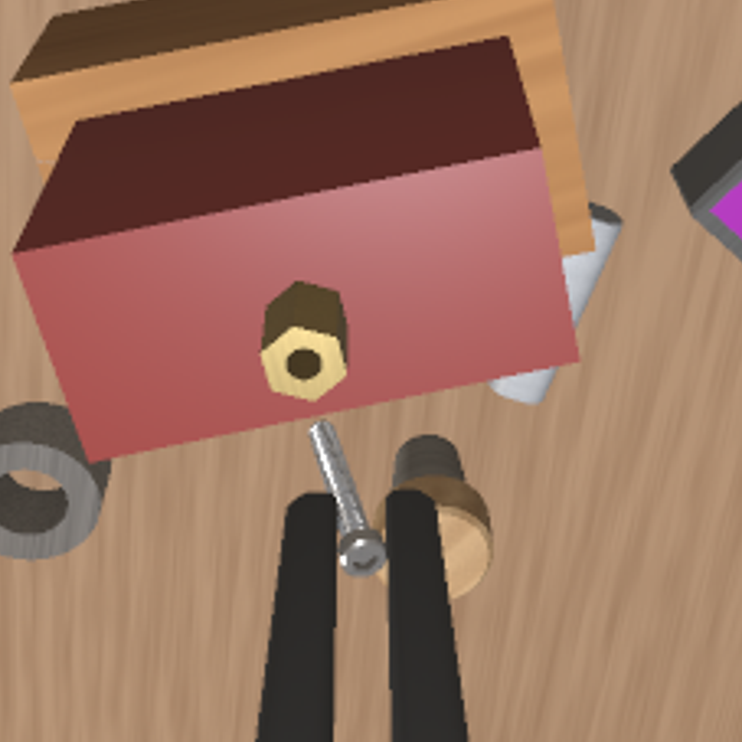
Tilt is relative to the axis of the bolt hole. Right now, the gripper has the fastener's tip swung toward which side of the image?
Left

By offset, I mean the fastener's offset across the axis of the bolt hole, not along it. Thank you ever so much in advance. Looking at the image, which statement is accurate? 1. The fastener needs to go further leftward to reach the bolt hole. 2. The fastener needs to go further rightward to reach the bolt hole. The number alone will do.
1

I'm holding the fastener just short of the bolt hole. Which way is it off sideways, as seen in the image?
Right.

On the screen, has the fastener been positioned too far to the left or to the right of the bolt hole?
It has been positioned too far to the right.

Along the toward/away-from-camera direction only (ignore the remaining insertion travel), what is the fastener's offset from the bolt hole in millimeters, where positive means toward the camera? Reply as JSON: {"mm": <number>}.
{"mm": -0.7}

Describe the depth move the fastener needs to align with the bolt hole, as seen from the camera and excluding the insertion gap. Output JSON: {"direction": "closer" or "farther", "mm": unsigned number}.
{"direction": "closer", "mm": 0.7}
